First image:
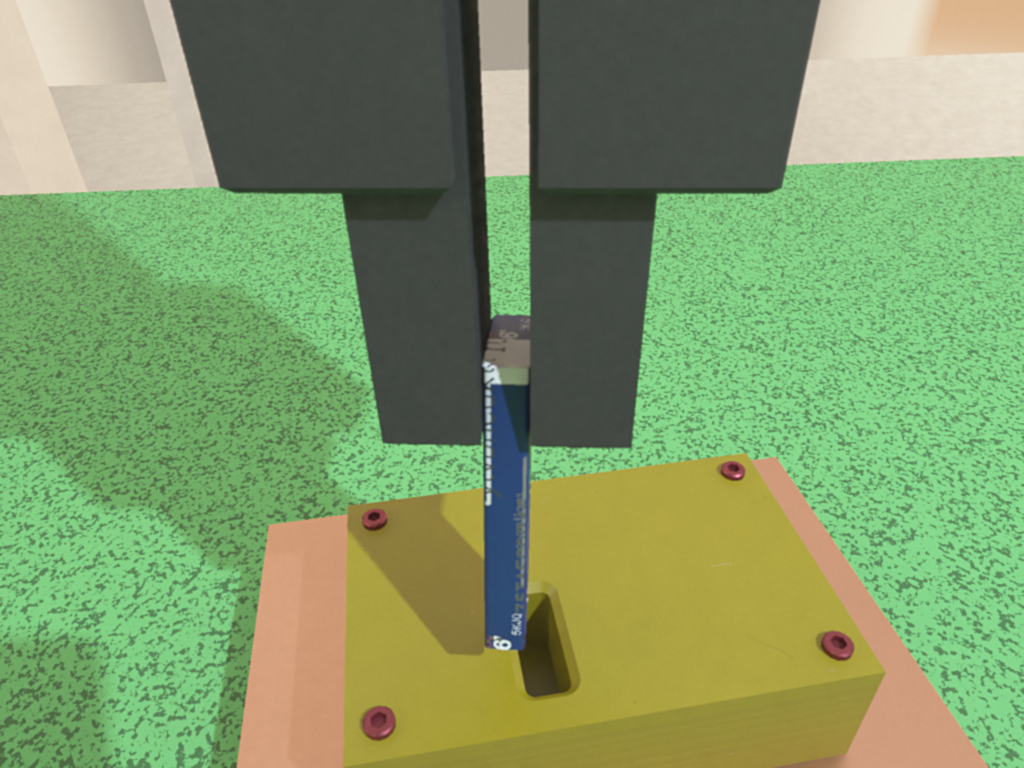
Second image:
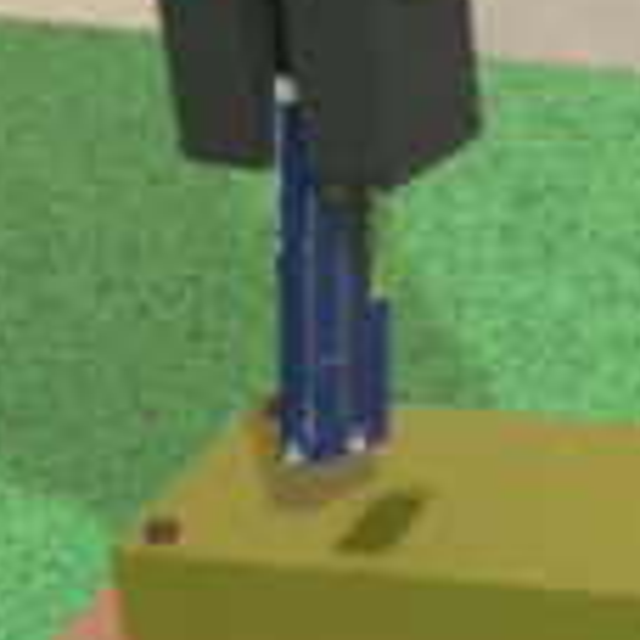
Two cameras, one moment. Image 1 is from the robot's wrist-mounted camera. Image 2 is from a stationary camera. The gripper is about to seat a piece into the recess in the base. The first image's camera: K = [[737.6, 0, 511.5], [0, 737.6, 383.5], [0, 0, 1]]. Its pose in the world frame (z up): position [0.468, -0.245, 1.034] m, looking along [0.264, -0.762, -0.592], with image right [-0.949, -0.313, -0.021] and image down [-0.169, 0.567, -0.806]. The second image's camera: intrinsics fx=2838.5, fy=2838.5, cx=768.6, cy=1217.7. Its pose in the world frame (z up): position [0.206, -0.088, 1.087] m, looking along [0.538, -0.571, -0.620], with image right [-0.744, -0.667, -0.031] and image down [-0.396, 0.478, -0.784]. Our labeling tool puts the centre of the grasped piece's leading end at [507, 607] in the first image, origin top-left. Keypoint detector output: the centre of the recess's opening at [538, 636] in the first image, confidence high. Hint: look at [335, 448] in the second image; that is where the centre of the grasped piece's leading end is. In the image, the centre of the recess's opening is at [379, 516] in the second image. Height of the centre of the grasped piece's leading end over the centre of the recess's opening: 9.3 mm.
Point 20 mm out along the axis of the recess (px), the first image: [538, 557]
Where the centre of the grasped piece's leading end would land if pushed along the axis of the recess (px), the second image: [344, 513]
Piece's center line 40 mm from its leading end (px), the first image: [510, 383]

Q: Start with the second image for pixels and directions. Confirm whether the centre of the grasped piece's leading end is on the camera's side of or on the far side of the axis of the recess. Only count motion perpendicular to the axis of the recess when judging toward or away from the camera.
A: Far side

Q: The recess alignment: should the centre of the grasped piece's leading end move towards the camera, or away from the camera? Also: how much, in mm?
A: Towards, 1.9 mm
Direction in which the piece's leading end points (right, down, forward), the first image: [-0.01, 0.90, 0.43]
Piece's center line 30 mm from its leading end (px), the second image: [334, 213]
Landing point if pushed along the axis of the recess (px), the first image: [509, 641]
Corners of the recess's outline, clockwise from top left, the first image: [506, 592], [548, 586], [573, 686], [526, 694]
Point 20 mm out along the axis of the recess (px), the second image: [361, 372]

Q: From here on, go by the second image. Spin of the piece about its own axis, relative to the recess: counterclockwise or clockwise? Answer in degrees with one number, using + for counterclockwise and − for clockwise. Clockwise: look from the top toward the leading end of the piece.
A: -12

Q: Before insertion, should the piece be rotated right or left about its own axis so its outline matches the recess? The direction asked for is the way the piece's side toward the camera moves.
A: Right

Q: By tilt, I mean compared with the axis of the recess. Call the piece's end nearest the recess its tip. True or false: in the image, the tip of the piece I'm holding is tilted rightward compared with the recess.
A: False

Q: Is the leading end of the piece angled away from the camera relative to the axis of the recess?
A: No

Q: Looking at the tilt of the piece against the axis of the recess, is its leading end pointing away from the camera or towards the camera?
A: Towards

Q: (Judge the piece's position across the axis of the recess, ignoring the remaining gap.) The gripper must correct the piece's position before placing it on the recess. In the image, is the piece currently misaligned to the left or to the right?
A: To the left

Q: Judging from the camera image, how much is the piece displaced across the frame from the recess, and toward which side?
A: 4.6 mm toward the left

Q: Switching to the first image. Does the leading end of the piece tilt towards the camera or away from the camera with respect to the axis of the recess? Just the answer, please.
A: Towards

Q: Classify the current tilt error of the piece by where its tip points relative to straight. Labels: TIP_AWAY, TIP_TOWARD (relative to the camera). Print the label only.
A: TIP_TOWARD
